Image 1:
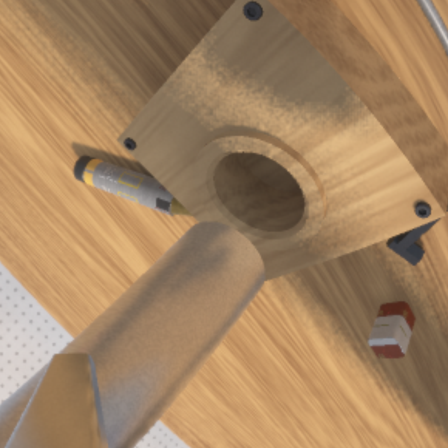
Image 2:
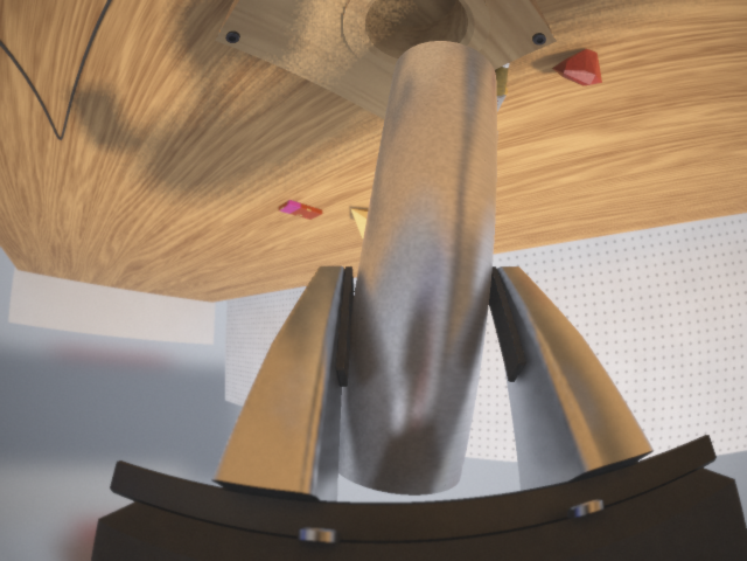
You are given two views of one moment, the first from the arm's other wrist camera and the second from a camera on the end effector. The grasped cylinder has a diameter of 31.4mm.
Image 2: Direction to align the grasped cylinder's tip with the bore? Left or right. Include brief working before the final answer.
Tip at (444, 78), bore at (417, 28)
Gap along the axis ≈ 26.0 mm
Pushed straight in, it lands at (436, 29)
Its miss has a component of 18.9 px right
Scale that way ≈ 2.86 px/mm
Offset = 18.9 / 2.86 = 6.6 mm
So: left
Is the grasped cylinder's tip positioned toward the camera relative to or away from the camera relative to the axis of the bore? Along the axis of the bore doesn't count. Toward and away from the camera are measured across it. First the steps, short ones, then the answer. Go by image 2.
Image 2: tip at (444, 78), bore at (417, 28)
Image 1: tip at (222, 261), bore at (255, 197)
Let g be the gap along the axis, d the offset away from image 2's camera, and s the offset to the right in image 2
s ≈ 6.6 mm
In image 2 it looks 16.5 mm out along the axis: 0.6 g + 0.8 d - 0.03 s = 16.5
In image 1 it looks 2.7 mm across the axis (right is positive): -0.81 d + 0.59 s = 2.7
Solving: g = 25.9 mm, d = 1.5 mm
So: away
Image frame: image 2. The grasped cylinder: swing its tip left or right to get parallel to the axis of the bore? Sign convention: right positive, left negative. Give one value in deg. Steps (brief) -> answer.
Tip at (444, 78)
50 mm back along its center line: (430, 229)
If it were straight, that would be at (462, 229)
The difference has a component of 32.4 px left
At about 4.09 px/mm, that's 32.4 / 4.09 = 7.9 mm
Its back end leans asin(7.9 / 50) = 9° that way, so its tip points right
So: -9
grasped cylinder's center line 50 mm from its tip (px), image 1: (127, 367)
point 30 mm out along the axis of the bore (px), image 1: (216, 257)
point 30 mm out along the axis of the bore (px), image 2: (424, 86)
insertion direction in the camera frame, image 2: [-0.01, -0.98, 0.20]
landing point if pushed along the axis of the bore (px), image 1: (255, 211)
